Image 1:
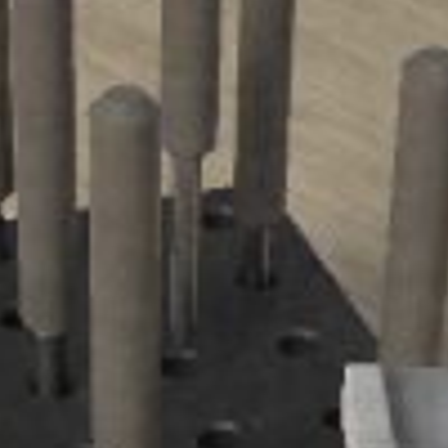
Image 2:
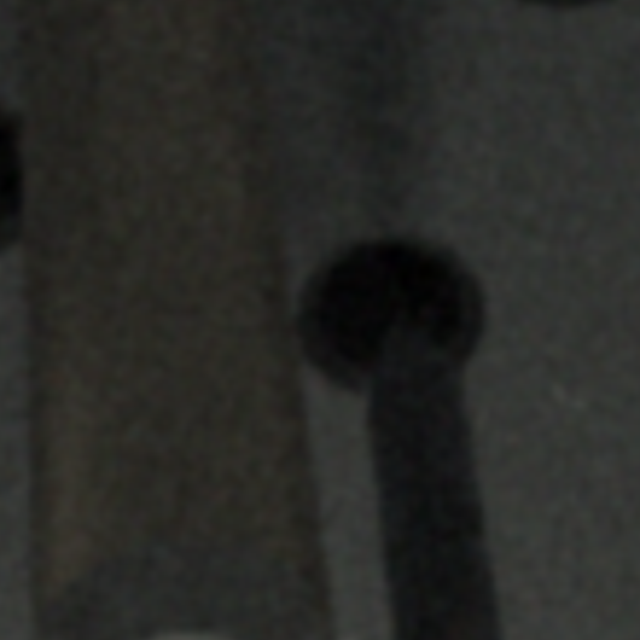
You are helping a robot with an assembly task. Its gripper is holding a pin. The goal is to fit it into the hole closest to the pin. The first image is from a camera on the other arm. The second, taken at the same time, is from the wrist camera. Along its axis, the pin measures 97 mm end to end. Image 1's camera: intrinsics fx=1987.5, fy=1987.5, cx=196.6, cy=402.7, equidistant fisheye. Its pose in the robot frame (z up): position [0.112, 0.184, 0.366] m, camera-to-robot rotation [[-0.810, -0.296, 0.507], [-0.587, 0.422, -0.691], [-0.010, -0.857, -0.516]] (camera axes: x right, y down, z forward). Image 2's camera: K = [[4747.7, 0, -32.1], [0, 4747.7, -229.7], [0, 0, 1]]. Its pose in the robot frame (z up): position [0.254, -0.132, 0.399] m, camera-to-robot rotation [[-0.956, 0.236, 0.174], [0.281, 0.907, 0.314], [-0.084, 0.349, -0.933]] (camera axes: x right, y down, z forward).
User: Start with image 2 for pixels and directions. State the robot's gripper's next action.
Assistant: It's lined up and straight, so slide it straight in.
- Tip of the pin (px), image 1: (182, 354)
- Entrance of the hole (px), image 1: (177, 362)
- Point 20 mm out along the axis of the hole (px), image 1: (178, 257)
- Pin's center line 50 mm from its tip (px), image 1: (189, 69)
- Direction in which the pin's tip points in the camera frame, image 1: [-0.02, 0.83, 0.56]
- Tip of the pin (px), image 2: (404, 319)
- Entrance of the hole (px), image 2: (390, 316)
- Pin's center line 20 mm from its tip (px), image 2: (434, 545)
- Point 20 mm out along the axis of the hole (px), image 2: (430, 552)
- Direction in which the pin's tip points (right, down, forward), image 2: [0.02, -0.35, 0.94]
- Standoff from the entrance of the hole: 1.6 mm
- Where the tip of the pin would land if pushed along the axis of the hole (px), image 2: (401, 302)
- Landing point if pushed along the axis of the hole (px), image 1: (182, 362)
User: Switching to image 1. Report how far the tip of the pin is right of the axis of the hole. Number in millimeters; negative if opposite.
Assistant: 0.9
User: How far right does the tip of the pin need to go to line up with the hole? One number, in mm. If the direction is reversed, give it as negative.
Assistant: -0.9
